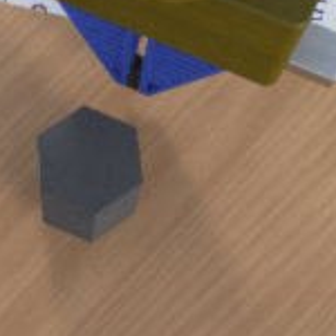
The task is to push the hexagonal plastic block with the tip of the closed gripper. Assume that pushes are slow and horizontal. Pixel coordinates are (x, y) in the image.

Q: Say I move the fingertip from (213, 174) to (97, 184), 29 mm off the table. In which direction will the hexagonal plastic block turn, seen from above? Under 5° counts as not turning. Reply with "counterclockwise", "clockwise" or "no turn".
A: clockwise
